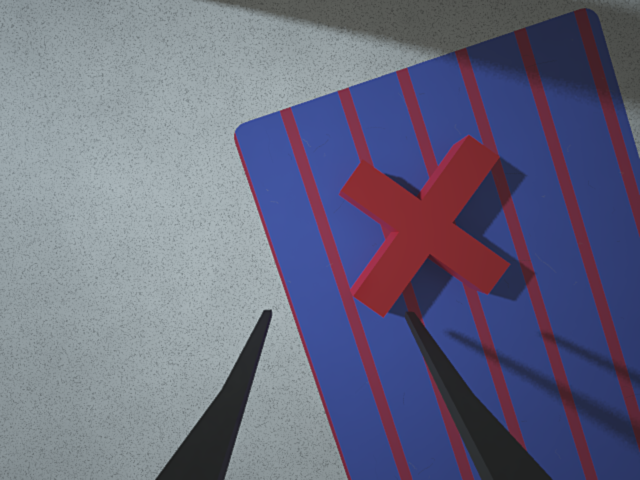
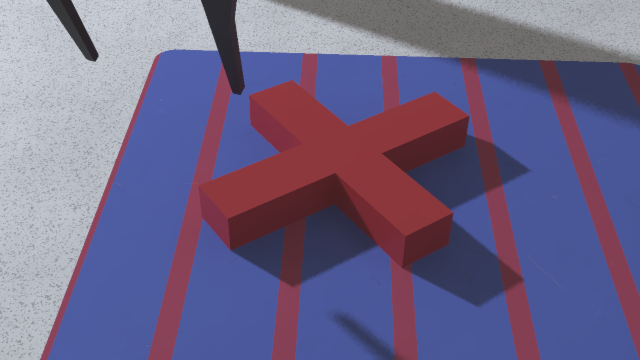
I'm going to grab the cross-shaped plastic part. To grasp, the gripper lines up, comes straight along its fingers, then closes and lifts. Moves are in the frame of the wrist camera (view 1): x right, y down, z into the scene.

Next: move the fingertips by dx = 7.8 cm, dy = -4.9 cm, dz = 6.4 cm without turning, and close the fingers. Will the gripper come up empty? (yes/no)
no

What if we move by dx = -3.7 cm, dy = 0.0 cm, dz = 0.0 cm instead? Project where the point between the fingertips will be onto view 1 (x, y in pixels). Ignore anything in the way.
[270, 313]

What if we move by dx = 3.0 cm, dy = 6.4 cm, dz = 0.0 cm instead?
[393, 429]

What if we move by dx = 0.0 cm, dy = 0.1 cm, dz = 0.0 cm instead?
[338, 314]

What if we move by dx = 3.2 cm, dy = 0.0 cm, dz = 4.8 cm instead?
[375, 293]

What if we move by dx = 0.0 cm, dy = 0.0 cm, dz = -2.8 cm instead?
[343, 332]

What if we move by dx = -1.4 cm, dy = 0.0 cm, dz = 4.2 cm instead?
[315, 294]

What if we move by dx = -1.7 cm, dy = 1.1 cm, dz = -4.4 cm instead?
[300, 382]

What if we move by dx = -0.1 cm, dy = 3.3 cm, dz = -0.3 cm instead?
[337, 376]
